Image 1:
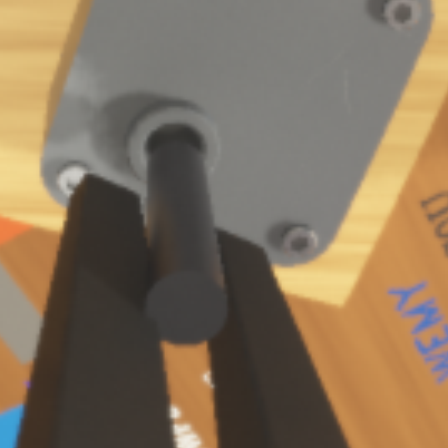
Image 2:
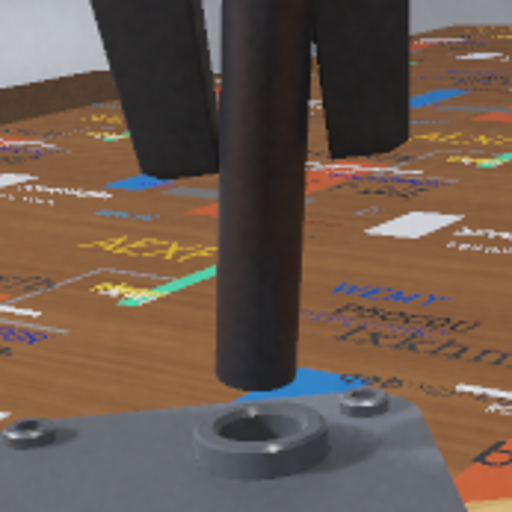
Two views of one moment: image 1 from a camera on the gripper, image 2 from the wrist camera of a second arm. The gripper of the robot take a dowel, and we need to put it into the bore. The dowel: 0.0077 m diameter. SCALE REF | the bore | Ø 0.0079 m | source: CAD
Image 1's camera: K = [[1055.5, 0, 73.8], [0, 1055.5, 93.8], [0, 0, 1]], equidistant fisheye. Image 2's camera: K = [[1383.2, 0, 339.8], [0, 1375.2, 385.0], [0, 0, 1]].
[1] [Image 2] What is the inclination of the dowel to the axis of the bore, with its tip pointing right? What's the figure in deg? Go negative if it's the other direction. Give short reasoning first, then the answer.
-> Tip at (255, 372)
30 mm back along its center line: (266, 58)
If it were straight, that would be at (228, 48)
The difference has a component of 36.0 px right
At about 11.75 px/mm, that's 36.0 / 11.75 = 3.1 mm
Its back end leans asin(3.1 / 30) = 6° that way, so its tip points left
Answer: -6
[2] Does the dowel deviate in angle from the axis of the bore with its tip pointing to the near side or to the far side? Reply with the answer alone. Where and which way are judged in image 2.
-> far side
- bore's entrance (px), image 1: (173, 151)
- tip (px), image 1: (175, 169)
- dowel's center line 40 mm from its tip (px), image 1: (185, 291)
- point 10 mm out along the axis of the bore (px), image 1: (178, 186)
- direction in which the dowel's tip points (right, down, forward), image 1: [0.07, -0.22, 0.97]
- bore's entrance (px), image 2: (260, 423)
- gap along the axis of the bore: 5.2 mm
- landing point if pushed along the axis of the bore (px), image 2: (260, 423)
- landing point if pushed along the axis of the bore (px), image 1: (173, 151)
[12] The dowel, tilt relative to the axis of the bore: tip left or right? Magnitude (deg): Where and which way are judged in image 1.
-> right, 1 degree
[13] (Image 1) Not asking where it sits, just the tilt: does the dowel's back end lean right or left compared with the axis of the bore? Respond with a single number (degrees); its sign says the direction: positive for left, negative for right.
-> 1
